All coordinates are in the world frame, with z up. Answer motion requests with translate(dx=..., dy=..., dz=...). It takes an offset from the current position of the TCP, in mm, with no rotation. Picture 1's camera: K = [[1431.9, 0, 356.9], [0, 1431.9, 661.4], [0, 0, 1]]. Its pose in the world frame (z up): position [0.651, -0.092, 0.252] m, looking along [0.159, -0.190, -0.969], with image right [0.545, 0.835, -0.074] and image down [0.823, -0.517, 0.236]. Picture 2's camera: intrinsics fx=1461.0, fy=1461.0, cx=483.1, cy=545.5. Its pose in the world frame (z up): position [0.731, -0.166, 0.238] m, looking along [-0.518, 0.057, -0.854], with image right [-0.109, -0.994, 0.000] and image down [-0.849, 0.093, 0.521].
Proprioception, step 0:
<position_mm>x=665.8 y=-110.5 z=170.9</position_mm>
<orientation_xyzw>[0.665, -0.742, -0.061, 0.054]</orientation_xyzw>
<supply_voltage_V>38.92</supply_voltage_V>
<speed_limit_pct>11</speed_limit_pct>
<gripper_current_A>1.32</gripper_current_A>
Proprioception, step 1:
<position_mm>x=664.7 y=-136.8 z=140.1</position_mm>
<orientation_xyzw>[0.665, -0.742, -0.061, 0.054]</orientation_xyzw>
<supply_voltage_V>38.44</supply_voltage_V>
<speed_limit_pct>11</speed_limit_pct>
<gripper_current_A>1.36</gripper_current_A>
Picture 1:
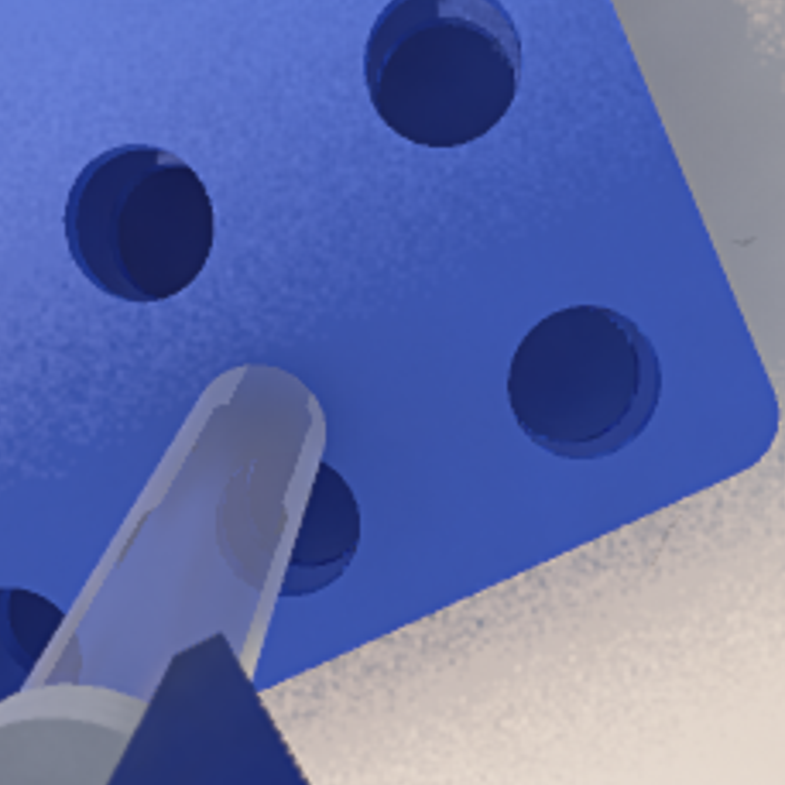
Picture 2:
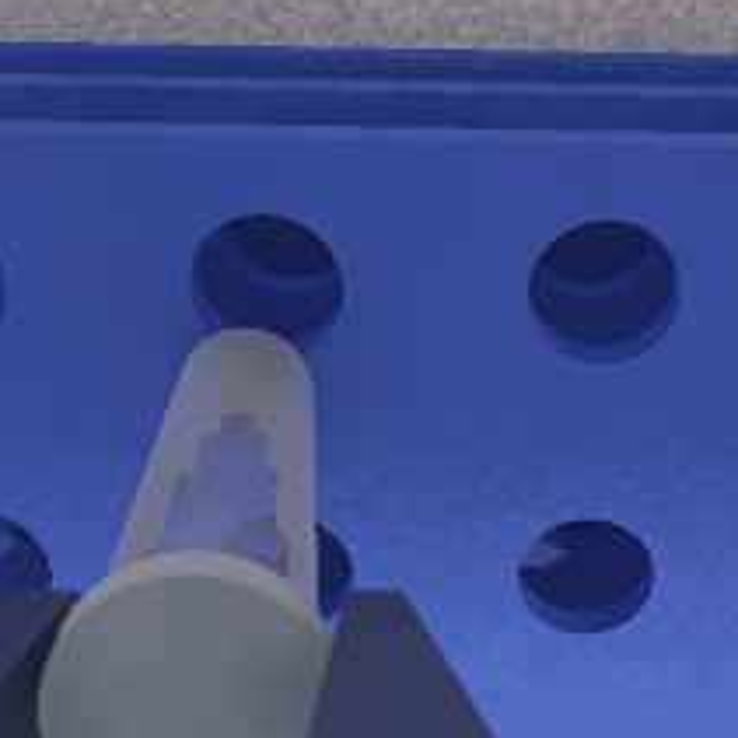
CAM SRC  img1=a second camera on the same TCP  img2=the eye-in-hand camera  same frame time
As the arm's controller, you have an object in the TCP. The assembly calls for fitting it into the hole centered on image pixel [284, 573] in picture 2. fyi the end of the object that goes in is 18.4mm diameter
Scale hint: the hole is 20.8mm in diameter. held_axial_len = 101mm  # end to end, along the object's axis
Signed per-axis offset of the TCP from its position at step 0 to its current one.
x=-1.1 y=-26.3 z=-30.8
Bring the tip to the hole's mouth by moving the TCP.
translate(dx=-31.9, dy=0.9, dz=-3.4)
